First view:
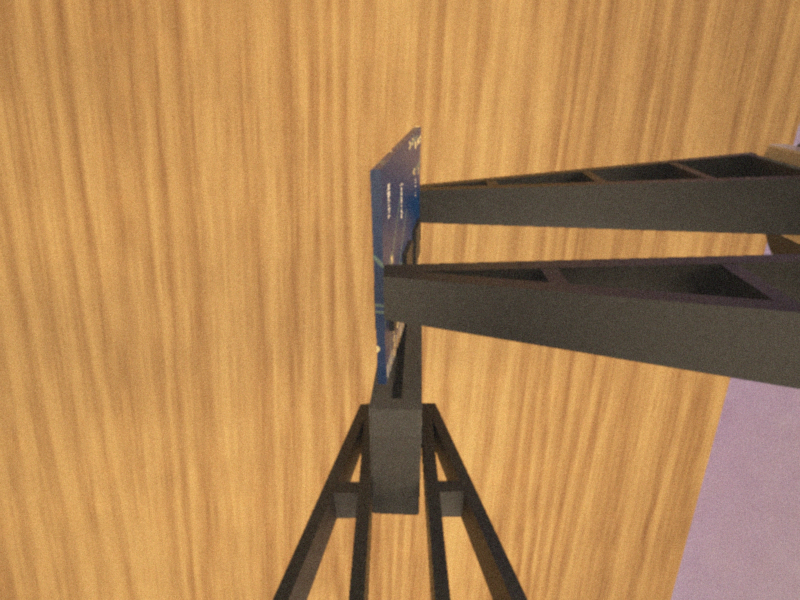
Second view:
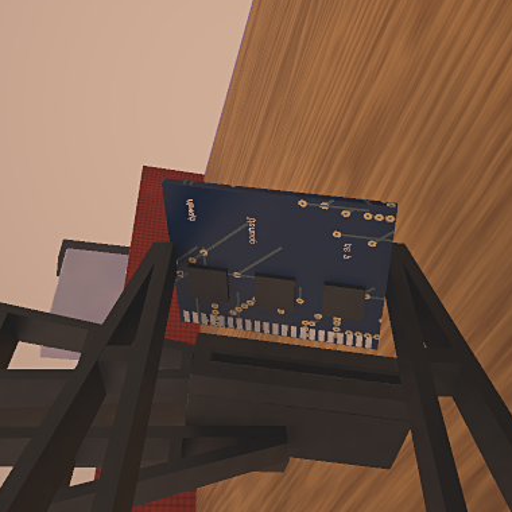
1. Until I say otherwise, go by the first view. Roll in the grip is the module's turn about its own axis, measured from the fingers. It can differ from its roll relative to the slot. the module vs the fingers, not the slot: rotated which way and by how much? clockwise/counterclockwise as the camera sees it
clockwise, 9°

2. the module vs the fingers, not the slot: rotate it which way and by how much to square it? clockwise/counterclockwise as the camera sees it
counterclockwise, 9°

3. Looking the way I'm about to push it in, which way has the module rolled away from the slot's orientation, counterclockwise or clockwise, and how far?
Clockwise, 7°.

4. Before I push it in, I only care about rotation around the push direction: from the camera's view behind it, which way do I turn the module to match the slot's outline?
Counterclockwise

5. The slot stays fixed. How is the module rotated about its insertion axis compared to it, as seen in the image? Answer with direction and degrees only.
clockwise 7 degrees

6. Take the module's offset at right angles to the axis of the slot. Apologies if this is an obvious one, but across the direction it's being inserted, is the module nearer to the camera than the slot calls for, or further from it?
nearer

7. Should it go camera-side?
No.

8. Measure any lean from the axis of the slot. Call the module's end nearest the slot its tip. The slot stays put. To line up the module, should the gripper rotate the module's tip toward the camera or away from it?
Rotate the tip 8° toward the camera.
